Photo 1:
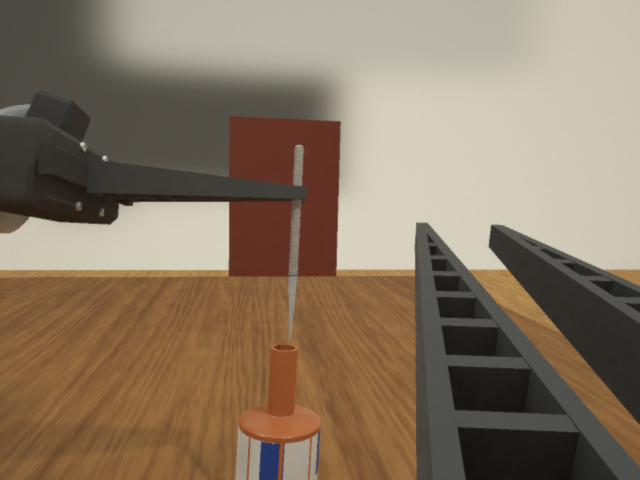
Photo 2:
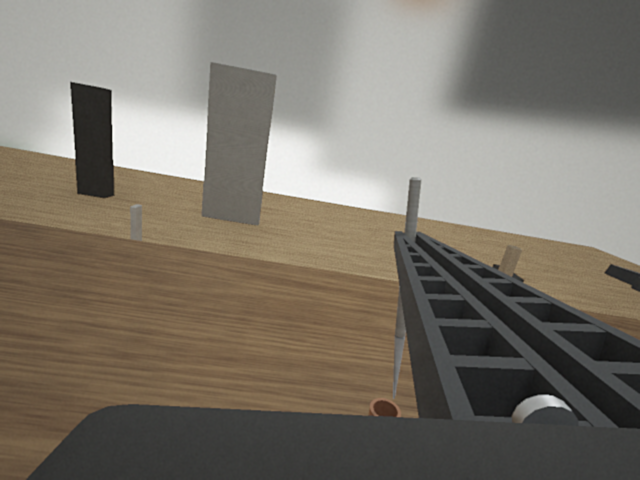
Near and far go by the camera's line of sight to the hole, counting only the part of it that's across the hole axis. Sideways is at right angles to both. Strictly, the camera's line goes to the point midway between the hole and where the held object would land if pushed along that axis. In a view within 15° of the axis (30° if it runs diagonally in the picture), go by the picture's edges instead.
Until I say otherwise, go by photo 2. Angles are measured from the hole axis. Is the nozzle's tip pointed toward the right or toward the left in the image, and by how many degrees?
Toward the right, 5°

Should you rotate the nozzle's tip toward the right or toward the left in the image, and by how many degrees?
Toward the left, 5°

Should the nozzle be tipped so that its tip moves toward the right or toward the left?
Its tip should move toward the left.

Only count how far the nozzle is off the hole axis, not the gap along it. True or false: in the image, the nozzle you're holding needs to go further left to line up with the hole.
True

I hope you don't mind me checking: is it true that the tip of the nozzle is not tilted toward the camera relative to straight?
Yes

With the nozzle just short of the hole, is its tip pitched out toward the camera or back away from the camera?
Back away from the camera

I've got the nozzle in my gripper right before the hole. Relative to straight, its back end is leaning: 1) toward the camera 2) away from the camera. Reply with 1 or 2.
1

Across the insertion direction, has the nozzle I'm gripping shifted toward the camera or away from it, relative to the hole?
It has shifted away from the camera.

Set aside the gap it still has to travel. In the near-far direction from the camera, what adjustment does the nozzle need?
Move it nearer the camera.

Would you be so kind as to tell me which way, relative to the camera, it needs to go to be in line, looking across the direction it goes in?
Toward the camera
